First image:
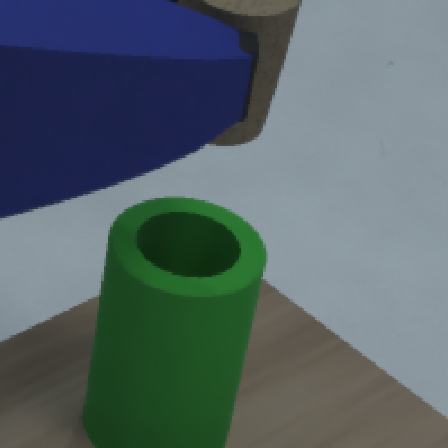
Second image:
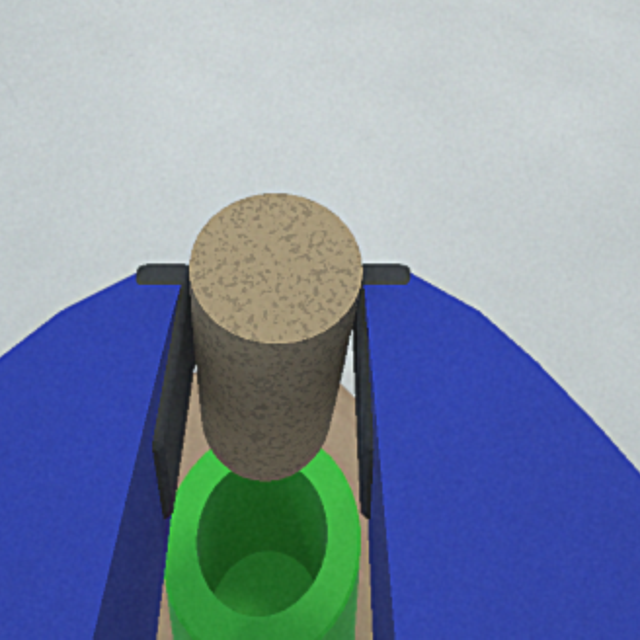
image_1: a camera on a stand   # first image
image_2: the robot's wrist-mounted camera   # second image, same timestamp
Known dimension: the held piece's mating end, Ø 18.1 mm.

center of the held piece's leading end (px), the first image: (215, 114)
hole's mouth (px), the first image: (188, 243)
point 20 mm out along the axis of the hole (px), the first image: (205, 150)
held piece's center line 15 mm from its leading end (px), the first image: (230, 39)
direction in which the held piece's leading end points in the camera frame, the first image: [-0.18, 0.71, 0.68]
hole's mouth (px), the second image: (262, 531)
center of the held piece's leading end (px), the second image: (266, 407)
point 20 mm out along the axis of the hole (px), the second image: (259, 448)
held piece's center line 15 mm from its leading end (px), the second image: (272, 327)
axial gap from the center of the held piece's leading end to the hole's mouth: 27.8 mm
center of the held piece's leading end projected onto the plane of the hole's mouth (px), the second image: (269, 527)
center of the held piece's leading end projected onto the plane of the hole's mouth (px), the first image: (191, 247)
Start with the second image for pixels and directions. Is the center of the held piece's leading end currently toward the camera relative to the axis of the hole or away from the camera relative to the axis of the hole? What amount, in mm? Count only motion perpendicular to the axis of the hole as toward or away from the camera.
0.4 mm away
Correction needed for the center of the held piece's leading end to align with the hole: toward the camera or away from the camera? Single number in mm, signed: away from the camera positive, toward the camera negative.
-0.4
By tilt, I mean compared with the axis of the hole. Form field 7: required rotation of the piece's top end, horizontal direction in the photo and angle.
Left, 3°
